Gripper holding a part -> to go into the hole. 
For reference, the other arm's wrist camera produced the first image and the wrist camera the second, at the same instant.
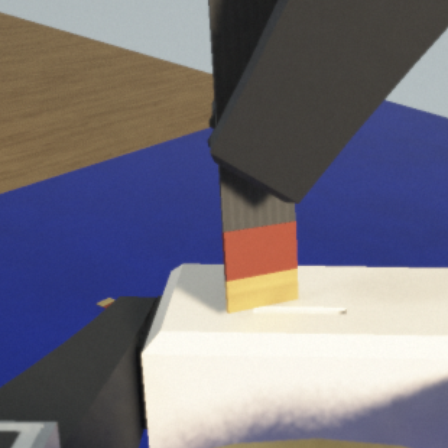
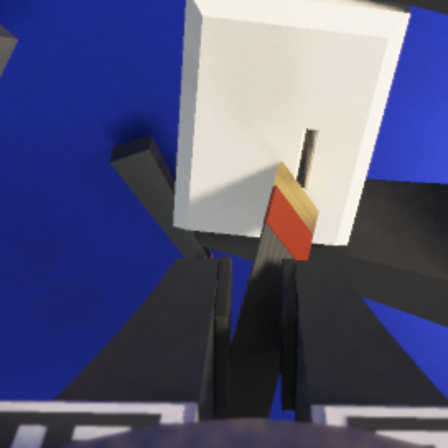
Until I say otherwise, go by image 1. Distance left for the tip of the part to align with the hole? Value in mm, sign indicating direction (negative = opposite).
-4.6
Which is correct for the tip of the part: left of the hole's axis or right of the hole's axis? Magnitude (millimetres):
4.6 mm left
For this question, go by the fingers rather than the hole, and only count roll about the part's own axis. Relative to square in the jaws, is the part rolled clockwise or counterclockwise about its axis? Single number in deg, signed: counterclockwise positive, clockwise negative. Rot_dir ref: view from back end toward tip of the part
31
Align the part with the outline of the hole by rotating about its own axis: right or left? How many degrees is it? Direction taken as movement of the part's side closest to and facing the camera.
36° left
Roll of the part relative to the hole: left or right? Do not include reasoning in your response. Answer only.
Right
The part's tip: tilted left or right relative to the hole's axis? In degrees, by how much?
2° right
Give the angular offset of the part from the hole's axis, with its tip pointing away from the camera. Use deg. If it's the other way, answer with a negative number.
-9
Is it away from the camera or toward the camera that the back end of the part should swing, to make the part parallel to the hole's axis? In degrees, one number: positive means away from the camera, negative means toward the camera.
-9
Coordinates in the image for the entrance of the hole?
[300, 310]
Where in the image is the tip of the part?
[263, 305]
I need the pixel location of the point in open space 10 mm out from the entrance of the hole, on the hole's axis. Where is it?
[300, 234]
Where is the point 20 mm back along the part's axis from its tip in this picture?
[255, 142]
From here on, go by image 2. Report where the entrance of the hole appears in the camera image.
[305, 161]
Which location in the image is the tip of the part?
[299, 187]
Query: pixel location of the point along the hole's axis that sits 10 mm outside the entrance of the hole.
[302, 221]
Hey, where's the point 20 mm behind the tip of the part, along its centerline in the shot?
[268, 312]
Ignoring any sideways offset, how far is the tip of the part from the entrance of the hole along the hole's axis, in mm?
0.5 mm
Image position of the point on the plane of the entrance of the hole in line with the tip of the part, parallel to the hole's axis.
[299, 184]
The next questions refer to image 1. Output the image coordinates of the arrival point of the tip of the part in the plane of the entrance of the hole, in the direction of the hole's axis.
[263, 309]
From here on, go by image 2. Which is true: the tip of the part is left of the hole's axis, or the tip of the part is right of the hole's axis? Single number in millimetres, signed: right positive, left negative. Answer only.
-0.6
